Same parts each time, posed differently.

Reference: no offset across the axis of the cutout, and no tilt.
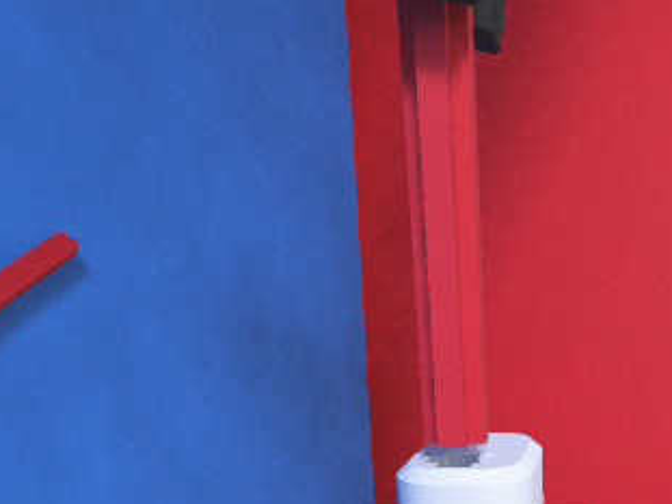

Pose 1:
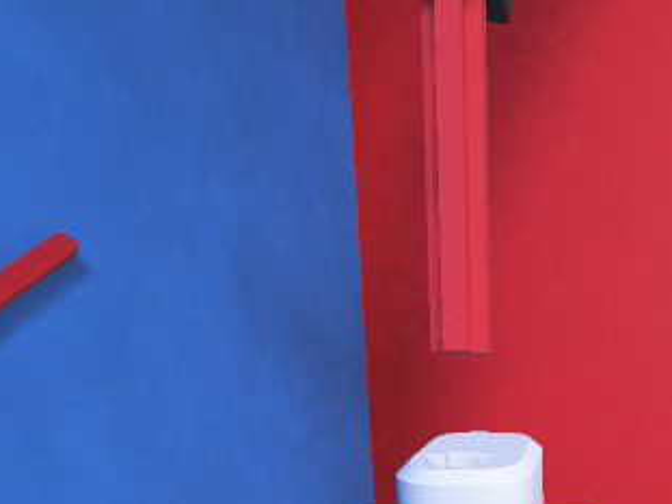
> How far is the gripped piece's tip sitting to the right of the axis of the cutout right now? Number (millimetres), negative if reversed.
+1.3
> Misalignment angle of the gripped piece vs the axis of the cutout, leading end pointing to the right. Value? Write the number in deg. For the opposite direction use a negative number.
-1.5
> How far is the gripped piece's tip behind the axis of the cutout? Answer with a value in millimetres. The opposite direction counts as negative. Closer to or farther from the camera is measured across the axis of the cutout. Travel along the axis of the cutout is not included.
+9.8

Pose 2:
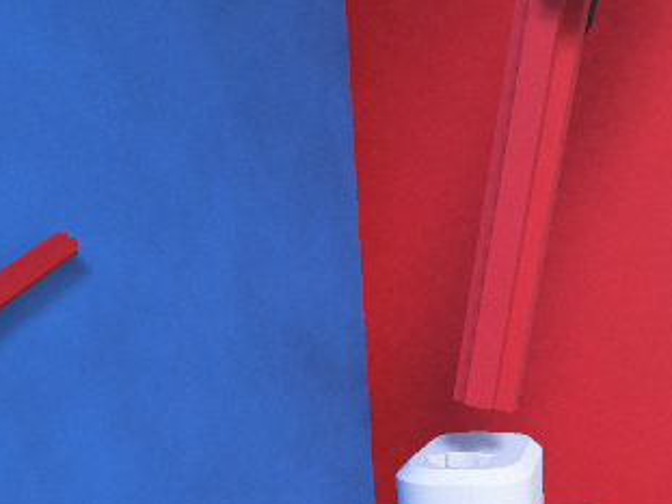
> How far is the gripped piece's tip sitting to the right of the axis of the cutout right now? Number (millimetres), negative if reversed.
+4.4
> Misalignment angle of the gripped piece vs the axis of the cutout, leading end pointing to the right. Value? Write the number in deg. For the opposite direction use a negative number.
-11.6

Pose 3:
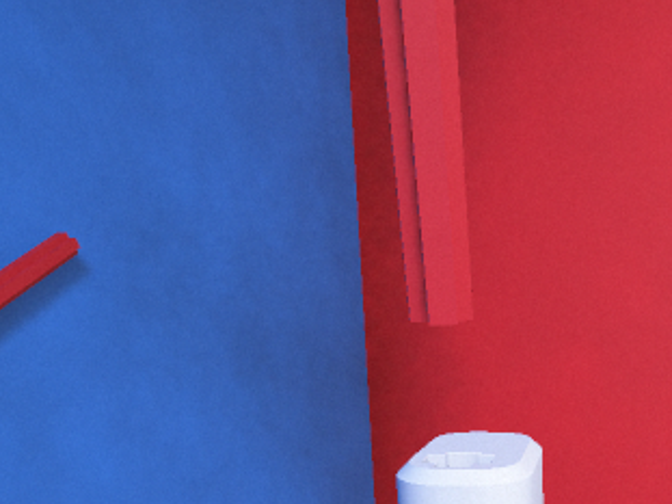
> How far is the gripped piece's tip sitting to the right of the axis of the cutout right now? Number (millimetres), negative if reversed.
-1.4
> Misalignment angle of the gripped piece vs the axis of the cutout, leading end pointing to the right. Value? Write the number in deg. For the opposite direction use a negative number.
+1.4
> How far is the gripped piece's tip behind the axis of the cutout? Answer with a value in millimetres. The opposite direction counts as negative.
+1.5

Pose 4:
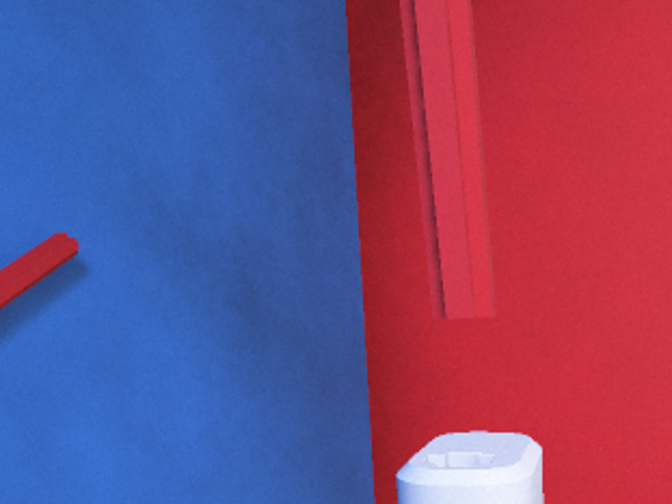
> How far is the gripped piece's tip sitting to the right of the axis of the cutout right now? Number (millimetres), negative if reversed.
+2.1
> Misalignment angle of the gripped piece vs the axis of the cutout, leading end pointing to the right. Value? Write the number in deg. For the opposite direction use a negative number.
+2.8
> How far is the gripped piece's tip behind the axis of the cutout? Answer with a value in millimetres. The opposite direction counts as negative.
+4.3
